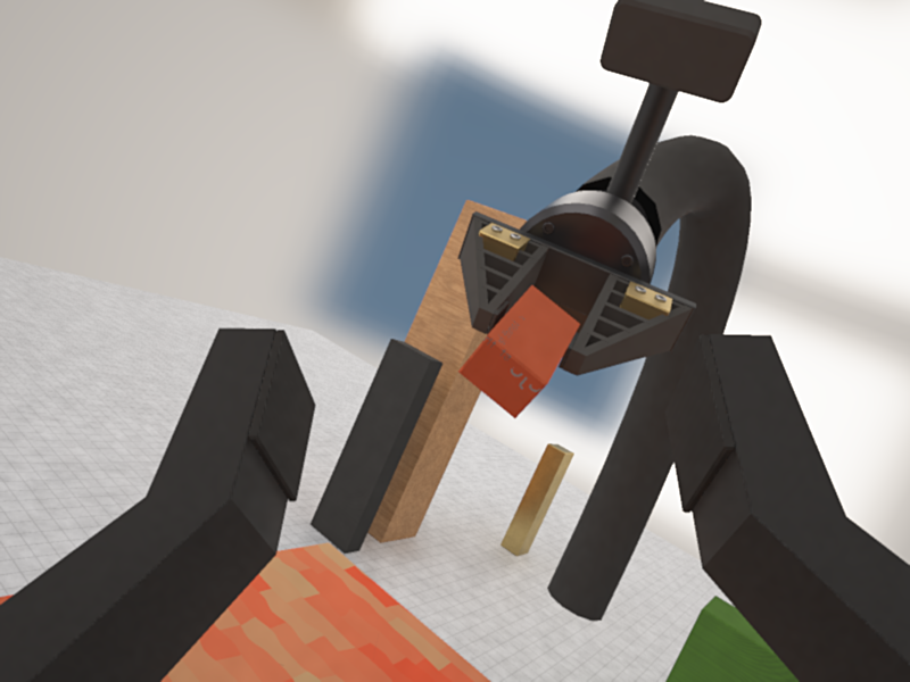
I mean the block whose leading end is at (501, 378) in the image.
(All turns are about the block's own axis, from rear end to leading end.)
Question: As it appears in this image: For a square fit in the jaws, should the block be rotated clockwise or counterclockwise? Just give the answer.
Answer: counterclockwise
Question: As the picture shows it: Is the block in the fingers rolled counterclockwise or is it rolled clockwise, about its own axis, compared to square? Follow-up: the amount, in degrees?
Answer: 16° clockwise
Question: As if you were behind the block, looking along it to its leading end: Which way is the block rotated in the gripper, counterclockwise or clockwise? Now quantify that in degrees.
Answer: 16° counterclockwise
